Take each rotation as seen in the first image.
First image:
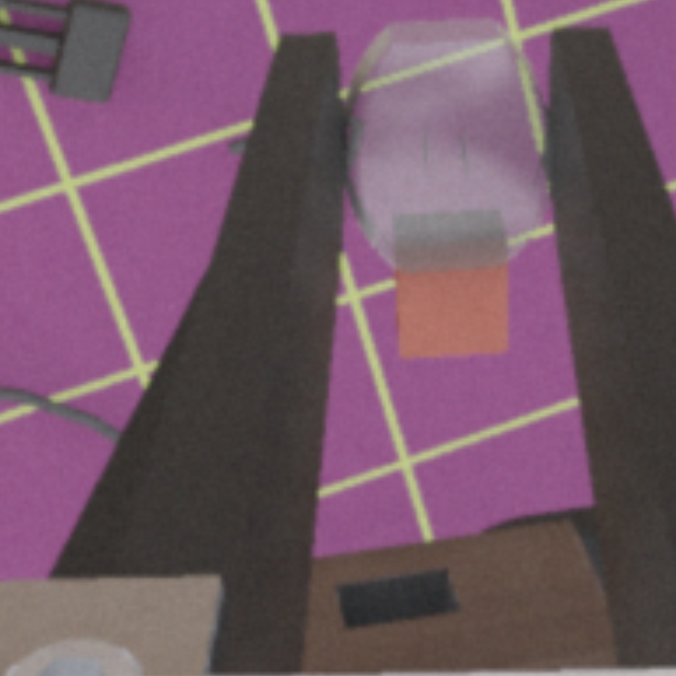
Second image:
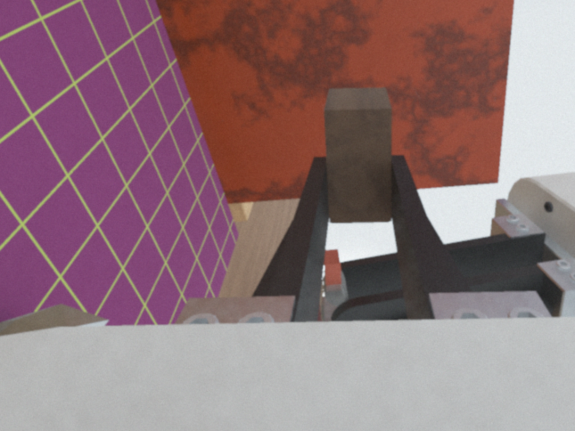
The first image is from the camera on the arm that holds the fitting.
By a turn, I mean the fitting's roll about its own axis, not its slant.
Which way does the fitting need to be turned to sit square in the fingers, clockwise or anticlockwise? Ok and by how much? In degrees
4.2° clockwise
